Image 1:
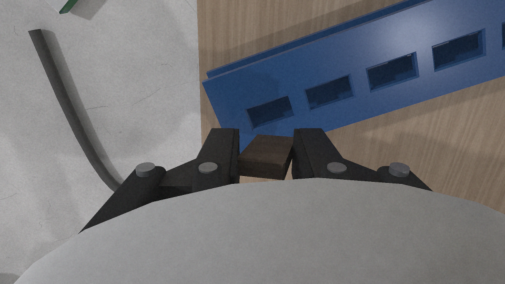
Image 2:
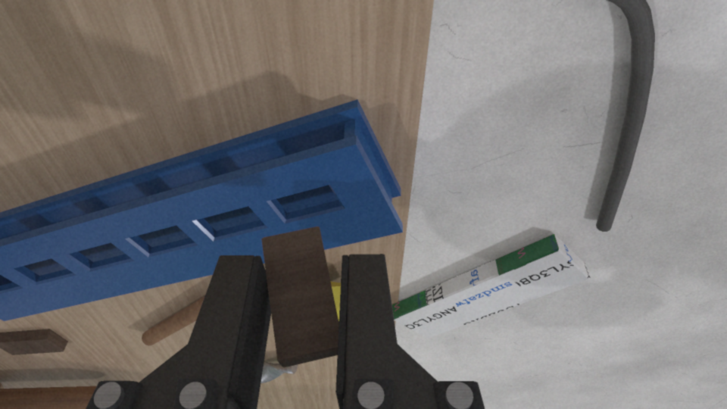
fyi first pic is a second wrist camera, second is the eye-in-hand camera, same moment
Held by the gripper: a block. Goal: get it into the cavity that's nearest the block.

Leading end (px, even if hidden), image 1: (276, 142)
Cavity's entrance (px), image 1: (270, 113)
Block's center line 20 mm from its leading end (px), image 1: (266, 158)
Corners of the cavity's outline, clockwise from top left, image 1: (246, 110), (288, 96), (294, 116), (253, 129)
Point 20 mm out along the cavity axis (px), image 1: (273, 134)
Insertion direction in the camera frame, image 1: [0.00, -0.44, 0.90]
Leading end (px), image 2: (291, 235)
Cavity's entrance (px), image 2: (306, 205)
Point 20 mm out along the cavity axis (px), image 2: (298, 266)
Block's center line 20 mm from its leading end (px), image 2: (305, 313)
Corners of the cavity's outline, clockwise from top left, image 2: (270, 202), (328, 186), (342, 207), (285, 221)
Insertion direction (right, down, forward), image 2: [0.02, -0.75, 0.66]
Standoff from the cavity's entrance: 15.0 mm
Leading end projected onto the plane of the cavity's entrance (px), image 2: (298, 191)
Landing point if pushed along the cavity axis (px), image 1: (273, 126)
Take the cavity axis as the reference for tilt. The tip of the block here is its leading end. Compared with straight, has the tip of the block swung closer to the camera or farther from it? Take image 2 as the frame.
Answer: closer
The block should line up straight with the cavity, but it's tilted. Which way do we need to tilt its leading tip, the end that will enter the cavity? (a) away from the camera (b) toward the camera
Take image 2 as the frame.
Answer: a
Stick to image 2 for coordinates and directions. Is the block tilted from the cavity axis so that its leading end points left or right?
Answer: Left
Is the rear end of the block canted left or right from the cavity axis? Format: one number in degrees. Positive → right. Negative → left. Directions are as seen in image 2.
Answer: 15
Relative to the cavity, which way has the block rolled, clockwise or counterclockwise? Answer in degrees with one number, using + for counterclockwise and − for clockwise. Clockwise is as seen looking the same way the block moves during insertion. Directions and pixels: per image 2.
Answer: -20
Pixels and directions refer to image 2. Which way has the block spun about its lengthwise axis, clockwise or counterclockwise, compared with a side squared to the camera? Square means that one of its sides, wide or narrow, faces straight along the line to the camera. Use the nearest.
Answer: Counterclockwise
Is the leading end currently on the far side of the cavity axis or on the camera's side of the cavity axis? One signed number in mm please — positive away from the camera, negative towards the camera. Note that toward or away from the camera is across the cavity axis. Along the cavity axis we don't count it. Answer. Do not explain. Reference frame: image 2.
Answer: -5.3
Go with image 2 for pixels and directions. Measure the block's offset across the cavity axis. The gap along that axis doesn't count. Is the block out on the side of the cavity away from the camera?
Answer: No
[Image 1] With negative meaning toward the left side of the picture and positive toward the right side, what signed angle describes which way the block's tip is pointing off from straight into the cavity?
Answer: +11°
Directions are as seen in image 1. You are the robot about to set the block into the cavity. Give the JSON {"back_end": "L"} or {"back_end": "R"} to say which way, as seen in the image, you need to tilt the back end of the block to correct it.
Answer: {"back_end": "R"}
